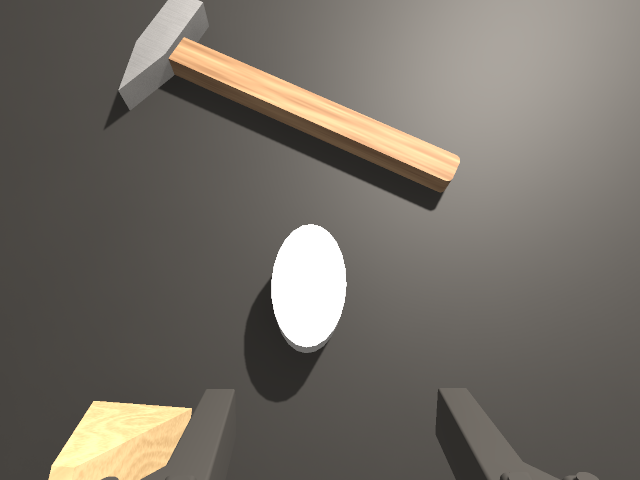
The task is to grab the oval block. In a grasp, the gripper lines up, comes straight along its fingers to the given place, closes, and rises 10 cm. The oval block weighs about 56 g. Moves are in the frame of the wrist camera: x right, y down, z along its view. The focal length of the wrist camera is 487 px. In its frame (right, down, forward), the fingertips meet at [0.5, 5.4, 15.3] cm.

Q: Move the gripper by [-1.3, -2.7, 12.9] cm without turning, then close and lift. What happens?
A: It's held firmly, and lifts cleanly.

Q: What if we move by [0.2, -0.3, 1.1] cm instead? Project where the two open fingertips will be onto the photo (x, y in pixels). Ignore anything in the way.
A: [246, 393] and [433, 392]

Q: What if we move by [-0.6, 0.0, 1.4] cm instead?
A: [226, 399] and [410, 398]

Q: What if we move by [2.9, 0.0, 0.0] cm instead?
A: [329, 413] and [528, 412]

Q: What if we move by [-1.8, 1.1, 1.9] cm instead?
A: [193, 424] and [372, 423]

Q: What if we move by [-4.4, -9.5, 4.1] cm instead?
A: [143, 136] and [302, 137]

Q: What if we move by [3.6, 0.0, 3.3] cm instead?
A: [345, 382] and [509, 381]

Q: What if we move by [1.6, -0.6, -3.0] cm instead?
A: [278, 430] and [528, 429]
